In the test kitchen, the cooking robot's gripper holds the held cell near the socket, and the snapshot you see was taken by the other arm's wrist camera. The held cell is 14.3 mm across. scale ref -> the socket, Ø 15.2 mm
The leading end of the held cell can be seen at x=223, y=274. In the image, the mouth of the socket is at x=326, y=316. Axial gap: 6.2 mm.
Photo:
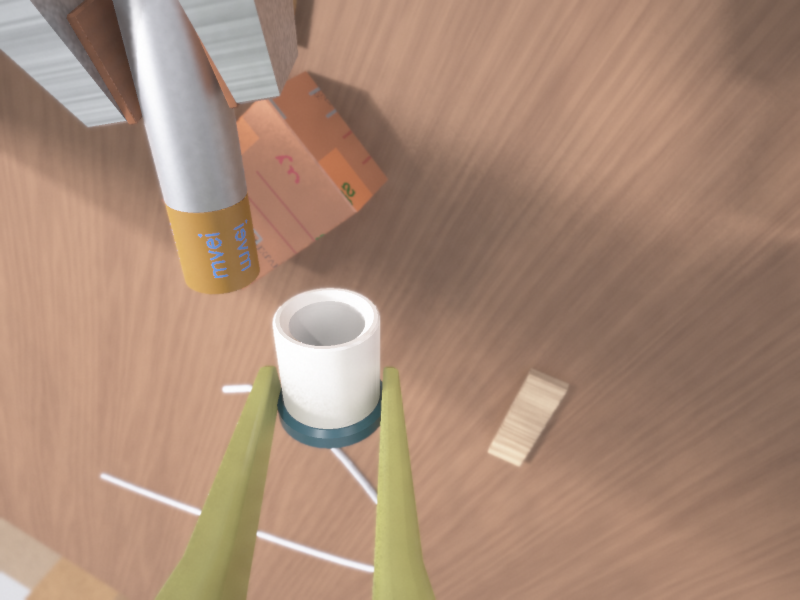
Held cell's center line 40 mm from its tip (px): x=177, y=57
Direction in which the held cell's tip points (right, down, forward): [-0.01, 0.80, 0.60]
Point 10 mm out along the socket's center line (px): x=324, y=273
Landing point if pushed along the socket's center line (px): x=228, y=300
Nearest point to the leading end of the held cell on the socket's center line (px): x=325, y=290
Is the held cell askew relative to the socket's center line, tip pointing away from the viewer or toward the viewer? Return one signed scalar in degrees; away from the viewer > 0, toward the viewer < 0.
1
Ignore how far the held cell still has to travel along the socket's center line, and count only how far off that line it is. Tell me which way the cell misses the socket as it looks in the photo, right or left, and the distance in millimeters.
Left, 19 millimeters
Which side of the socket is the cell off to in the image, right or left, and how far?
Left, 19 mm
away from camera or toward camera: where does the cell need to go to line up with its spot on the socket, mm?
toward camera, 10 mm
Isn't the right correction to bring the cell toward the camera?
Yes
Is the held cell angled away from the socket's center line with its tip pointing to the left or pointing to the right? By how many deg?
Right, 1°
